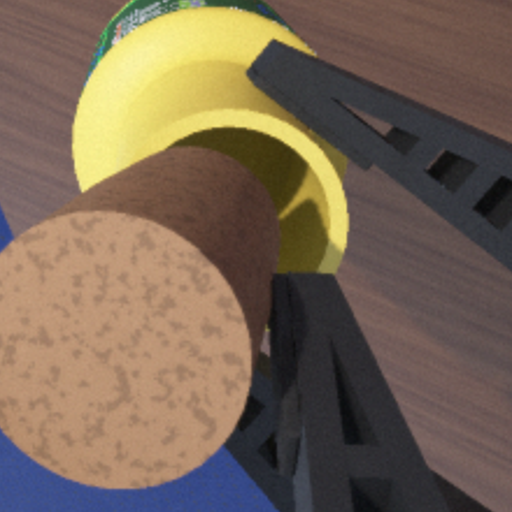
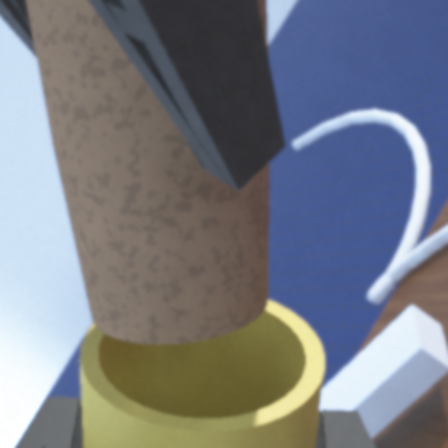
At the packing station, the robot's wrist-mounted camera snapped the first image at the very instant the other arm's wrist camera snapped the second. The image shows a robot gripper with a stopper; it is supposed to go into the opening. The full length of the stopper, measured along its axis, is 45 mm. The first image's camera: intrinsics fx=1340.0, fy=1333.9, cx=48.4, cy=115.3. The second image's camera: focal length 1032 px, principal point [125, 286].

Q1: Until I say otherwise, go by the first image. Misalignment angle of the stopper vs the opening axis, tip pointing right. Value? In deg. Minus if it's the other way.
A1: +12

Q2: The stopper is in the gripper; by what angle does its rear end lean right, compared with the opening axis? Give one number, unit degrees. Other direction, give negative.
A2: -12

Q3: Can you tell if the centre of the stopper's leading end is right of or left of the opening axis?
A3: left

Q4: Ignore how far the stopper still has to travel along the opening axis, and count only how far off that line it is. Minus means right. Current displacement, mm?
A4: 5 mm
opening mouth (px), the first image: [228, 225]
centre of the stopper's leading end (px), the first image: [191, 233]
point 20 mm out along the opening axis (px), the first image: [238, 269]
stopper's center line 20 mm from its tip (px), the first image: [159, 277]
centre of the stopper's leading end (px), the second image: [179, 305]
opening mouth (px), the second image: [201, 351]
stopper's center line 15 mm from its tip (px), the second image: [167, 191]
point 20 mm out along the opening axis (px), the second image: [206, 210]
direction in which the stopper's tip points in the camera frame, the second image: [0.12, 0.92, 0.38]
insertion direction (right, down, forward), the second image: [0.01, 0.84, 0.54]
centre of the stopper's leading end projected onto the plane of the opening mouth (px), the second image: [178, 333]
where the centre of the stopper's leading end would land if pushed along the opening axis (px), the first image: [190, 224]
